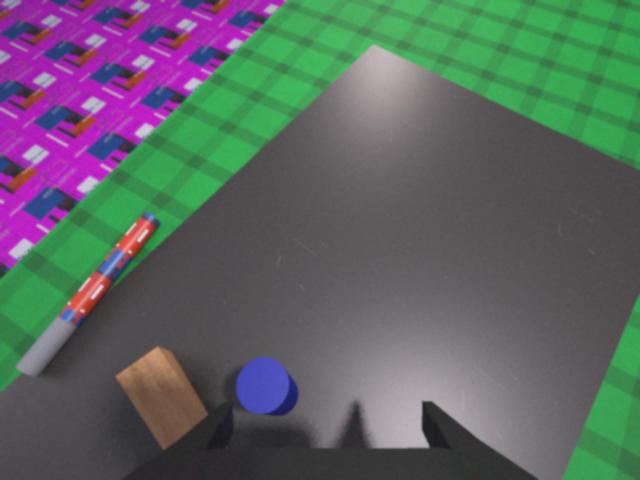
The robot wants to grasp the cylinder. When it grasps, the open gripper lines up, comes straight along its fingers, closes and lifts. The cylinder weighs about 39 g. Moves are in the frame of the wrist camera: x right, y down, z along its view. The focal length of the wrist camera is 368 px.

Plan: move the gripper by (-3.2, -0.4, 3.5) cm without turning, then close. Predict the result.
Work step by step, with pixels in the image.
Open fingertips: (190, 378) and (345, 377)
Their height above the table: 6.2 cm
Way in: clear.
The fingers overlap it by 1.6 cm from their tips.
Width at the pads: 2.7 cm
Once gripped, the pads press on it head-on.
Weight: about 39 g
Center of mass: (271, 390)
The pads can hold that.
Answer: It's held firmly, and lifts cleanly.

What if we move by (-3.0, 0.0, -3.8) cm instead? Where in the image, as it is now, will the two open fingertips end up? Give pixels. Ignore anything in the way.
(126, 467) and (368, 466)

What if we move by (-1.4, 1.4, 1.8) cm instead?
(214, 426) and (384, 426)

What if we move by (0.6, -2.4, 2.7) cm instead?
(256, 347) and (419, 346)

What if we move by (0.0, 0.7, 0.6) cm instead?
(236, 425) and (418, 424)

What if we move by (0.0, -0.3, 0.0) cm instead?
(233, 409) and (421, 408)

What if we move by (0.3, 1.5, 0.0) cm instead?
(239, 448) and (427, 448)

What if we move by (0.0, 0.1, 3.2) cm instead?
(247, 390) and (405, 389)

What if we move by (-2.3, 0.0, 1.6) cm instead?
(196, 400) and (367, 399)
